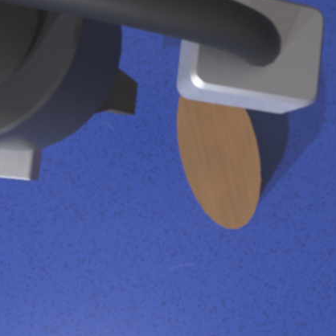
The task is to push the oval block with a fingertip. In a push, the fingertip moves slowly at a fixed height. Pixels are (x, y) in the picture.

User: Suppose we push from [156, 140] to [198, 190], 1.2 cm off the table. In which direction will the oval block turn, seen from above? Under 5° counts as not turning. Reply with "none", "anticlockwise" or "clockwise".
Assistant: anticlockwise
